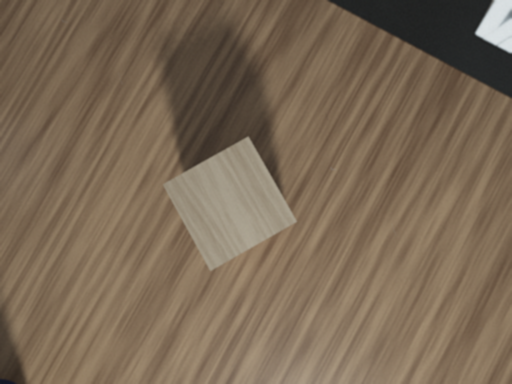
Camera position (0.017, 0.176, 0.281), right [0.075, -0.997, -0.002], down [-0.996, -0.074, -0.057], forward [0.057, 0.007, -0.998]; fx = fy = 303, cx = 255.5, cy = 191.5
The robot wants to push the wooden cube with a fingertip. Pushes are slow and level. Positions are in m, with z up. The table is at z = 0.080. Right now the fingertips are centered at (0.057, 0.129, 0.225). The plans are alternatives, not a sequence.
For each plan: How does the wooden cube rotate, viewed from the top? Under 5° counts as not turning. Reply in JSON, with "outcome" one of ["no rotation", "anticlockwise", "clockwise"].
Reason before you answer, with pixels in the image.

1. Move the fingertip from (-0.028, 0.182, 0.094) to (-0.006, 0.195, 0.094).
Center of mass: (233, 203)
Path: (240, 282) to (222, 244)
Looking along the push, its line passes 0.017 m left of the center of mass.
Pushing on the left turns it clockwise.
Answer: {"outcome": "clockwise"}

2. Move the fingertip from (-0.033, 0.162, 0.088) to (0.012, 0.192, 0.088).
Center of mass: (233, 203)
Path: (272, 289) to (230, 214)
Looking along the push, its line passes 0.006 m left of the center of mass.
Pushing on the left turns it clockwise.
Answer: {"outcome": "clockwise"}

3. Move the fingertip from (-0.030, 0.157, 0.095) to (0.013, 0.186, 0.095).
Center of mass: (233, 203)
Path: (282, 289) to (239, 214)
The line of the push goes through the center of mass.
That leaves almost no lever to turn it.
Answer: {"outcome": "no rotation"}
